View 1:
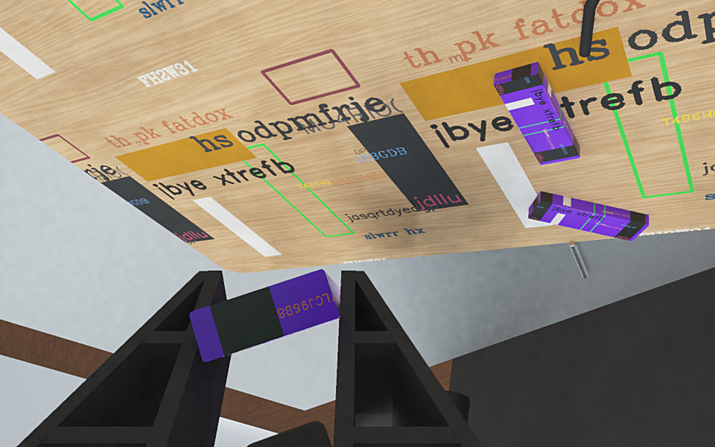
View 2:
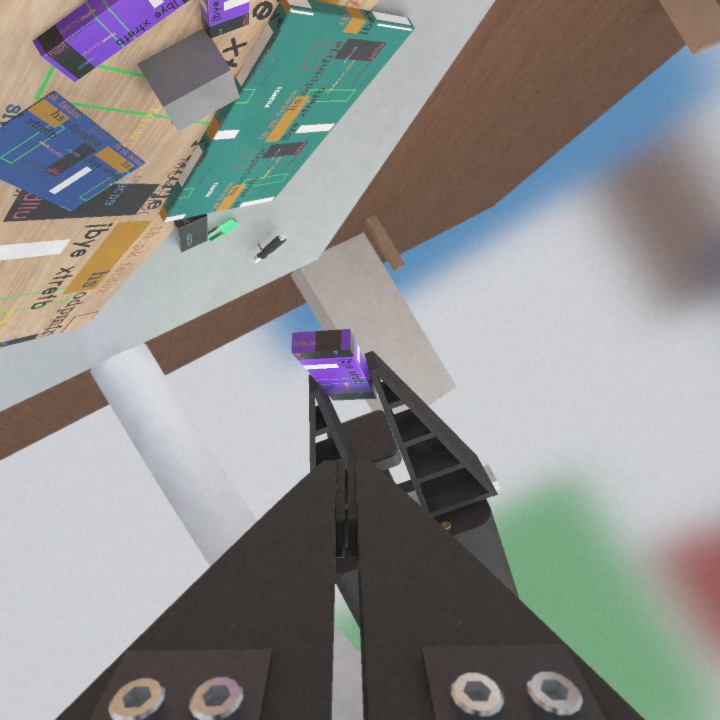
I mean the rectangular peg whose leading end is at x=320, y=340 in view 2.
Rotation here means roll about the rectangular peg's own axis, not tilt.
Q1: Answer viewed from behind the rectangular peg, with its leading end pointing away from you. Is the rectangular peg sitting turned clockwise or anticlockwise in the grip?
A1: anticlockwise
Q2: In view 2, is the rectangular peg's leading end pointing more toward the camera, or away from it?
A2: toward
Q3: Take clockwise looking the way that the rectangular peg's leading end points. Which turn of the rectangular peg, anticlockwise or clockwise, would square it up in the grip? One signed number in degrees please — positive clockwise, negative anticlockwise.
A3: +18.3
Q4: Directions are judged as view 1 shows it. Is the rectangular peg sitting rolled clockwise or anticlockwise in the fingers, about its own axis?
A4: anticlockwise
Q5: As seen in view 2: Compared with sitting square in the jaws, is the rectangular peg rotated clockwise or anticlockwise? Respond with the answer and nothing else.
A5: clockwise
